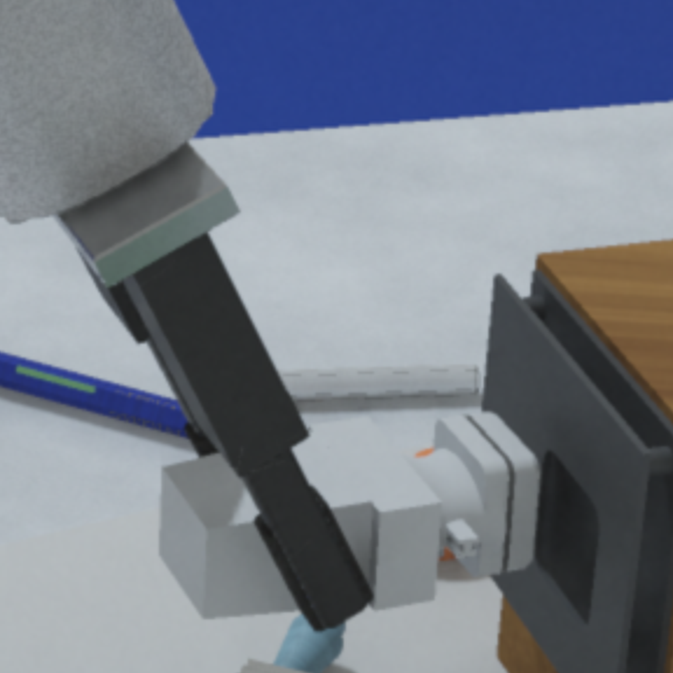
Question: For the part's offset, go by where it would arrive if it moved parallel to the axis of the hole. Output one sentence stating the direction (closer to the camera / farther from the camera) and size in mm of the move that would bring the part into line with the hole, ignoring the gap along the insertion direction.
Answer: Move it 4.7 mm closer to the camera.
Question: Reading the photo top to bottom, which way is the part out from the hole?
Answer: Toward the top
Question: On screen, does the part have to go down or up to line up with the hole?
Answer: Down
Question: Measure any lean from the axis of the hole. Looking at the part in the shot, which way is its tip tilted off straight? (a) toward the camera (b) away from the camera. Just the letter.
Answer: b
